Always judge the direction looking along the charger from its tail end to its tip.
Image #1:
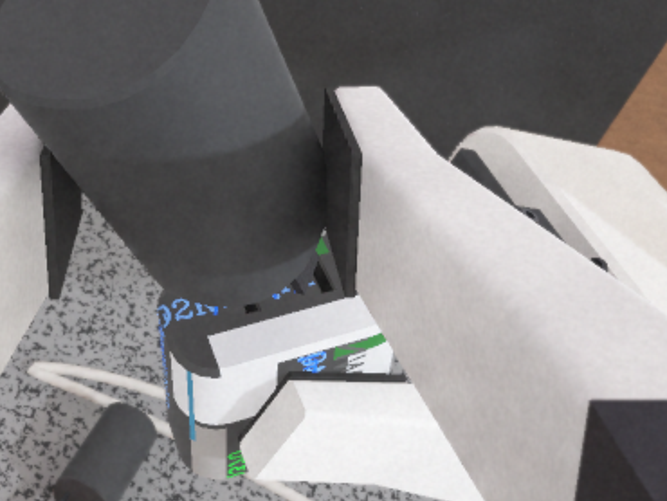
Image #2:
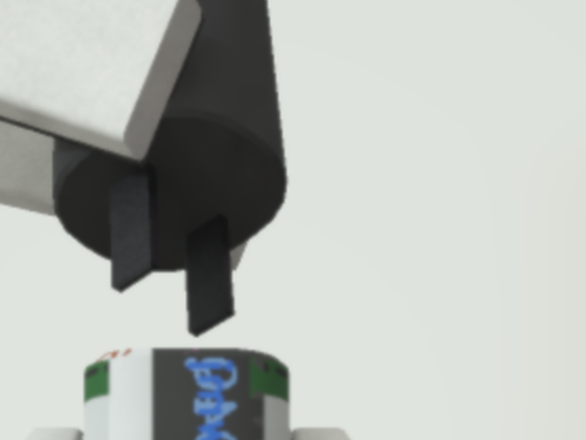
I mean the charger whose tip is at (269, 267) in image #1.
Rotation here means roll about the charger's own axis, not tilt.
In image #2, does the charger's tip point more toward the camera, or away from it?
Toward

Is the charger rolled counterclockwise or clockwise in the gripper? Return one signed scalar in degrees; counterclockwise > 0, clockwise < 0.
-24

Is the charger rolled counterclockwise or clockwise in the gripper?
Clockwise
